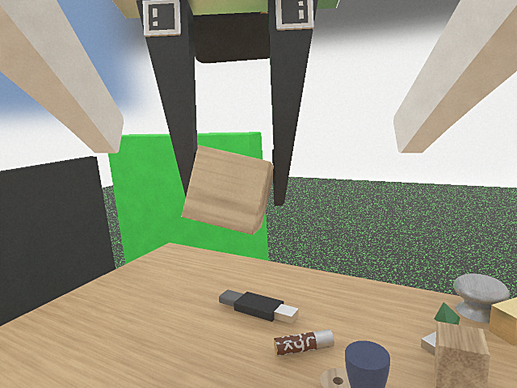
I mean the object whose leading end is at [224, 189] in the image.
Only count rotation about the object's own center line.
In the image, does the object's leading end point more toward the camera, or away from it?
Toward
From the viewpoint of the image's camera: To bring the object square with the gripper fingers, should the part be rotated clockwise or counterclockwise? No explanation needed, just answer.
Counterclockwise
